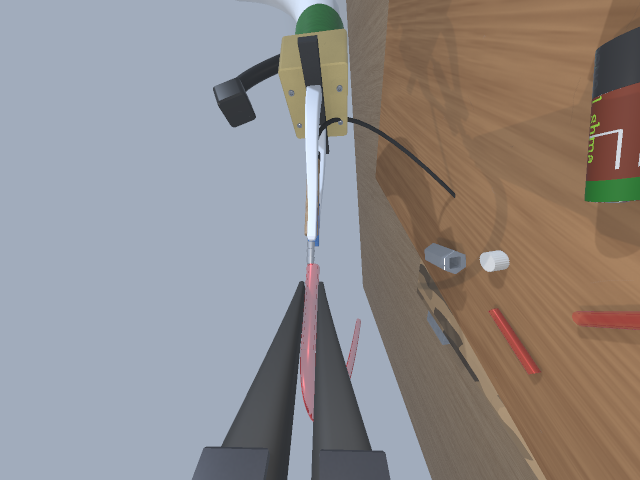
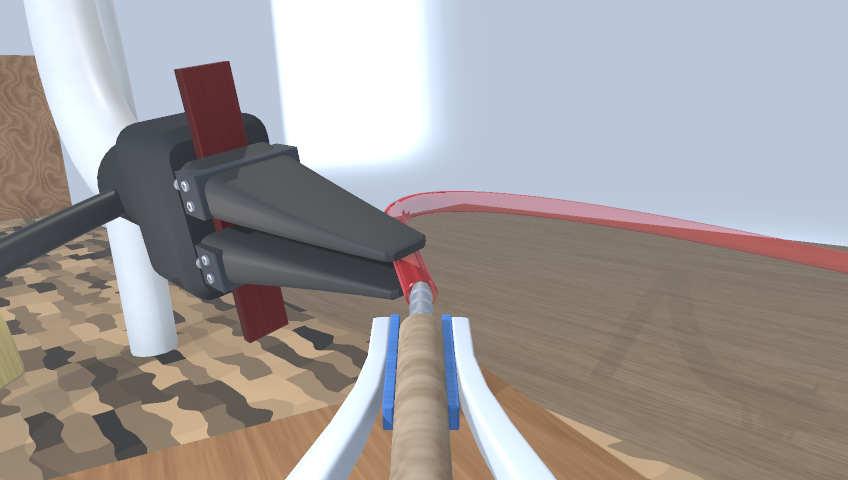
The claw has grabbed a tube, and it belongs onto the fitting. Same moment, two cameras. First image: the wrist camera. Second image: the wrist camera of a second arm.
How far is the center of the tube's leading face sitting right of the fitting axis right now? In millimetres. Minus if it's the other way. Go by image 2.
0

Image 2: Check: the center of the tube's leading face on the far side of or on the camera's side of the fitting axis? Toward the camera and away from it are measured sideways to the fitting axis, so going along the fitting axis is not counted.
far side

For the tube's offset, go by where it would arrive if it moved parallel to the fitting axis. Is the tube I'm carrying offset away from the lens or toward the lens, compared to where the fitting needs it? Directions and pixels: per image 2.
It's offset away from the lens.

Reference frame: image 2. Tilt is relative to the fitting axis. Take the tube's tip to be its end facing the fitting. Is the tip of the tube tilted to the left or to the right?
The tip is tilted to the right.

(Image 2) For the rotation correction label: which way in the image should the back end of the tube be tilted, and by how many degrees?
Right, 11°
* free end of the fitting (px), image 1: (310, 264)
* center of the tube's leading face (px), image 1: (313, 265)
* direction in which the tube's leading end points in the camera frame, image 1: [0.04, -0.89, 0.46]
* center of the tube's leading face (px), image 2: (421, 295)
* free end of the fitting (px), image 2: (421, 289)
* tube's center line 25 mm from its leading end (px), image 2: (407, 258)
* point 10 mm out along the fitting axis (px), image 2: (421, 273)
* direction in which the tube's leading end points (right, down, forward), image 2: [0.18, 0.38, -0.91]
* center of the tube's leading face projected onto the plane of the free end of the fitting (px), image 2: (421, 296)
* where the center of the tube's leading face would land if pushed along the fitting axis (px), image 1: (313, 264)

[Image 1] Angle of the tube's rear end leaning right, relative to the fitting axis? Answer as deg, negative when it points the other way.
-2

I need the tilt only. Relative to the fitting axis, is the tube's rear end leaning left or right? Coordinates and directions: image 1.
left
